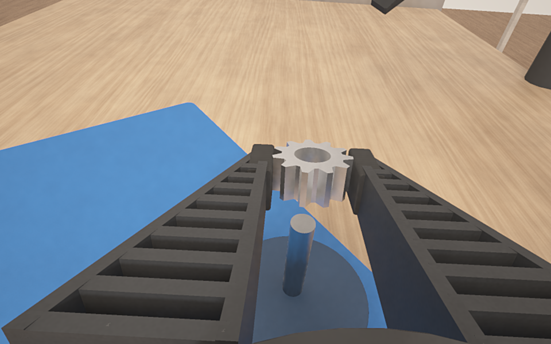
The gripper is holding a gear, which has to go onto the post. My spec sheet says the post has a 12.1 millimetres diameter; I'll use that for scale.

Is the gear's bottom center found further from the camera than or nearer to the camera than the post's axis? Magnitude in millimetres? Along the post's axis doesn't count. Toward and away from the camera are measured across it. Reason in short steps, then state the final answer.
Bottom at [309, 186], post at [303, 223]
Gap along the axis ≈ 28.1 mm
Pushed straight on, it lands at [302, 230]
Its miss has a component of 7.7 px nearer to the camera
Scale that way ≈ 1.62 px/mm
Offset = 7.7 / 1.62 = 4.8 mm
Answer: nearer, 4.8 mm

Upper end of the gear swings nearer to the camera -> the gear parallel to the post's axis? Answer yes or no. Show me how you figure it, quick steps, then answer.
If it were straight, the gear would be seen about 48° from end-on
It's seen about 60° from end-on
Its upper end leans 60 - 48 = 12° further from the camera, so its bottom points nearer to the camera
Answer: yes

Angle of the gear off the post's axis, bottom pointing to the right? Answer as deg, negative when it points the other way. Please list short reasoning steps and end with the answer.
Bottom at [309, 186]
10 mm back along its center line: [311, 164]
If it were straight, that would be at [312, 167]
The difference has a component of 1.6 px to the left
At about 2.57 px/mm, that's 1.6 / 2.57 = 0.6 mm
Its upper end leans asin(0.6 / 10) = 3° that way, so its bottom points to the right
Answer: 3

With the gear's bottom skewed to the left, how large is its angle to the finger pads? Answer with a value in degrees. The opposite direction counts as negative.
0

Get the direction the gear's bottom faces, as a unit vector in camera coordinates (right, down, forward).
[-0.03, 0.89, 0.46]
